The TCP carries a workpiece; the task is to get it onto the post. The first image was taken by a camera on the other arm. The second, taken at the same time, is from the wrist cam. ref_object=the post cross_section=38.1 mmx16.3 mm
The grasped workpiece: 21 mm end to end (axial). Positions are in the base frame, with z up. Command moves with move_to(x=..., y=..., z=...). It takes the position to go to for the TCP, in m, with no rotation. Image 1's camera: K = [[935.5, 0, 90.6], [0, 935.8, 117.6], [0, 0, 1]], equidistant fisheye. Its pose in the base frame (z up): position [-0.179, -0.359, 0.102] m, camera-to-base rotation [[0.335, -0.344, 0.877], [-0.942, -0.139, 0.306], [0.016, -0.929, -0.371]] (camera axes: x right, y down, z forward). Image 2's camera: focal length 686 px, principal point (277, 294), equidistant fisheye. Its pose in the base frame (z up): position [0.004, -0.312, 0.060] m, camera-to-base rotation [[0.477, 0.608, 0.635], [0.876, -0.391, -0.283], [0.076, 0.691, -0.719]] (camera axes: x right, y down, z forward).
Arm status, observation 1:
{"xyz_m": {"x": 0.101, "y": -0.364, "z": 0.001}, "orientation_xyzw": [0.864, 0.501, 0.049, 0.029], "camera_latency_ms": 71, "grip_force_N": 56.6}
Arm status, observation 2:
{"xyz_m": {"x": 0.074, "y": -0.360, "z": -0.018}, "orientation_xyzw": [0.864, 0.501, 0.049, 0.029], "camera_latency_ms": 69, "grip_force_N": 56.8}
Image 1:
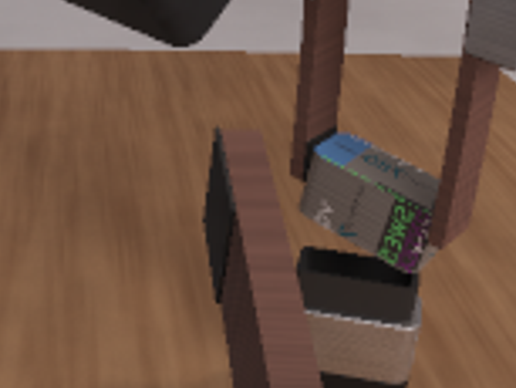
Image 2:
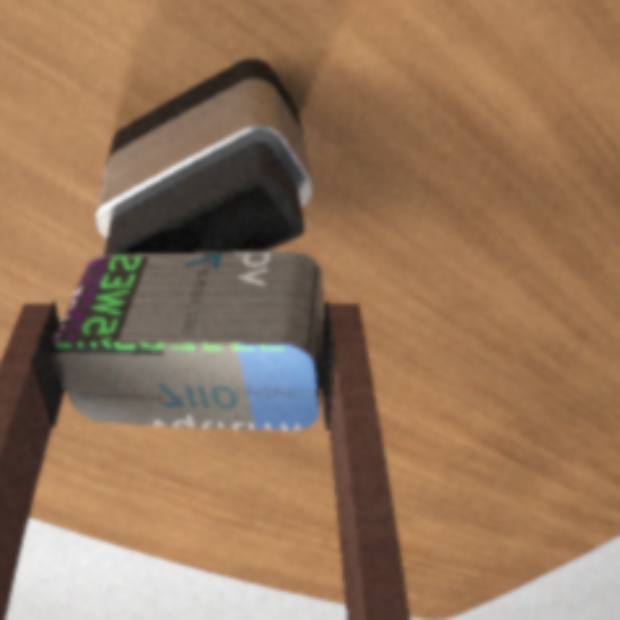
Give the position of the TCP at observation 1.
{"x": 0.101, "y": -0.364, "z": 0.001}
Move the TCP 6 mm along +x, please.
move_to(x=0.080, y=-0.360, z=-0.018)
